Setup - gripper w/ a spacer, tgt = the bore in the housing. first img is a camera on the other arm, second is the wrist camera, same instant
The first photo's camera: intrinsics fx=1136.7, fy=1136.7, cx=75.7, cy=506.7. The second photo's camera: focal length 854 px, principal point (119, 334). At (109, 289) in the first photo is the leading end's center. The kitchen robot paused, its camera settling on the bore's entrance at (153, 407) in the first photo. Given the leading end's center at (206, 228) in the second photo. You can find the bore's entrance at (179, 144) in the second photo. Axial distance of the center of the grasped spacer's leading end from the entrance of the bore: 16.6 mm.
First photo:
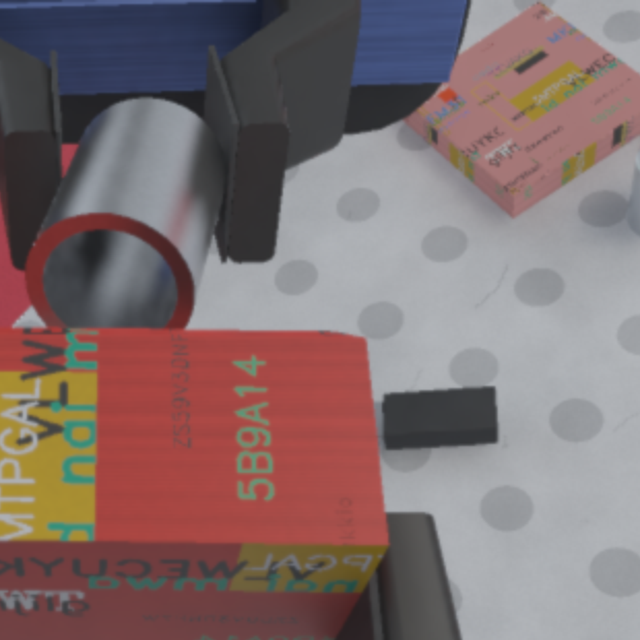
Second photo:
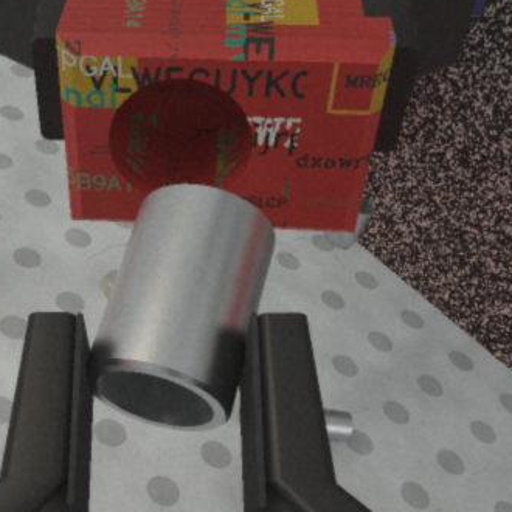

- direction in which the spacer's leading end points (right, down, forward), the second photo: [0.29, -0.86, 0.42]
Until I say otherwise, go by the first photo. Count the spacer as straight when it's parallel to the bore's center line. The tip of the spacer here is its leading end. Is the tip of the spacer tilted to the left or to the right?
The tip is tilted to the left.
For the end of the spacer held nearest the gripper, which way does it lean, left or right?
right
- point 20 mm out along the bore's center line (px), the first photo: (152, 249)
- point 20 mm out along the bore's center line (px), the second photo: (171, 227)
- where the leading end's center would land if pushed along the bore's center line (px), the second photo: (210, 160)
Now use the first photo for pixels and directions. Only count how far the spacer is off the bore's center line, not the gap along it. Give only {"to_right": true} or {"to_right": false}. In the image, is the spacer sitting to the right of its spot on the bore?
{"to_right": false}
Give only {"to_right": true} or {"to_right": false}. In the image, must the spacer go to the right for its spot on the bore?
{"to_right": true}
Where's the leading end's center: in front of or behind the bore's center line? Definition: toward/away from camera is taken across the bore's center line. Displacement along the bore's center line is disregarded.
behind
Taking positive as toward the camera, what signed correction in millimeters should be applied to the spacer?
+2.5 mm
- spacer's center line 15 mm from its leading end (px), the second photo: (178, 322)
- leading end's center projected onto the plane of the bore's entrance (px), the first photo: (107, 419)
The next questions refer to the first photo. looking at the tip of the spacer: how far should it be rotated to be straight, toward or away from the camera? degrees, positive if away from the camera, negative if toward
+18°
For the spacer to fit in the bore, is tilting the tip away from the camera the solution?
Yes
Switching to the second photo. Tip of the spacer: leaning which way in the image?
Right
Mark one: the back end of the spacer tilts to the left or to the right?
left
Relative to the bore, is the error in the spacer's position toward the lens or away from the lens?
Away from the lens
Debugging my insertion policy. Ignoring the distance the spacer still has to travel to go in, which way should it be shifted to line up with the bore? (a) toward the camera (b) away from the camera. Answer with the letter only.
a
